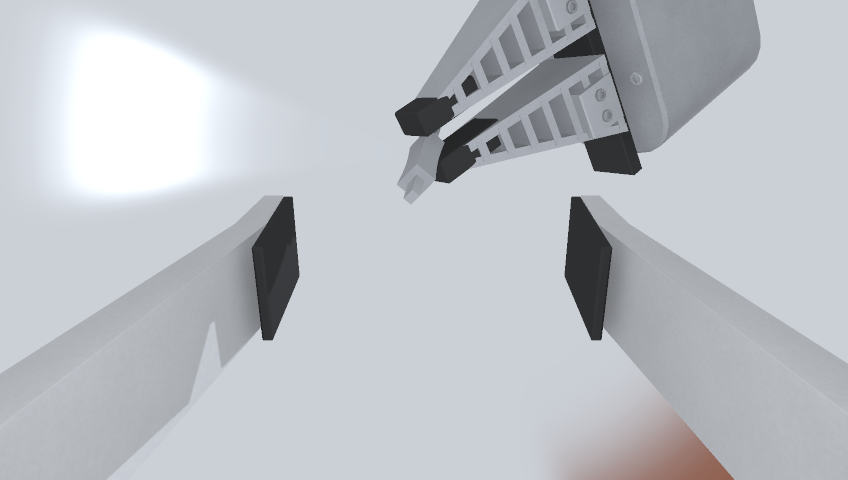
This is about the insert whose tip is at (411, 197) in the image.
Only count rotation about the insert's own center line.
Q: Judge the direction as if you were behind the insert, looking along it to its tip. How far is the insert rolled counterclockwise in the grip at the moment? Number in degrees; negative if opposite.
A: -25
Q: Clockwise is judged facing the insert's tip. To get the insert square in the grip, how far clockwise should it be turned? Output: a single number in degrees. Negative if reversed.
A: 25
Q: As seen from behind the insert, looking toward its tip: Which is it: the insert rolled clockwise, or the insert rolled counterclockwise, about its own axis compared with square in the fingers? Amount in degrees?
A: clockwise, 25 deg
